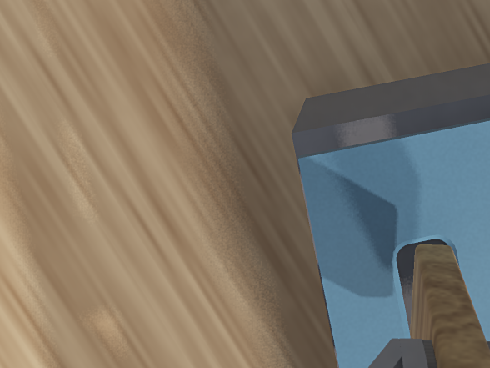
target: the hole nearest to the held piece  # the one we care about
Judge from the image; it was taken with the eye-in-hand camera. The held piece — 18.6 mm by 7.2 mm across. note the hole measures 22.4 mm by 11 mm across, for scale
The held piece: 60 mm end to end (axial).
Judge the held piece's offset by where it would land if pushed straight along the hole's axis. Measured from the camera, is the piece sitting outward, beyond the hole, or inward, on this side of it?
Inward
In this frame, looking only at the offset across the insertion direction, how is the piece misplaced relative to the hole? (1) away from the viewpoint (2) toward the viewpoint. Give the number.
2
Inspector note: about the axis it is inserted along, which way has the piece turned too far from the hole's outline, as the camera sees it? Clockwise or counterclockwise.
clockwise
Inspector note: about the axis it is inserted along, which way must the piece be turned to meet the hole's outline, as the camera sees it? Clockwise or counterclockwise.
counterclockwise
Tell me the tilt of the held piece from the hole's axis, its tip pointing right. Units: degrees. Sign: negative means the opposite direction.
+1
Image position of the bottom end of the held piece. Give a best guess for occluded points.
(431, 291)
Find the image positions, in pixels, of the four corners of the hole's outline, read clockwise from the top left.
(394, 249), (448, 237), (467, 344), (414, 356)
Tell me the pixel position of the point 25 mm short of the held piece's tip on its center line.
(445, 352)
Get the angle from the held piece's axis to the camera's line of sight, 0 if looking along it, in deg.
22 degrees
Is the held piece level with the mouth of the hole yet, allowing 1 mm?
no
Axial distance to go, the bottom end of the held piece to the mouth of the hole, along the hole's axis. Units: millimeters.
7 mm
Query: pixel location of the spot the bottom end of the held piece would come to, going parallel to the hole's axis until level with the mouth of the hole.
(427, 278)
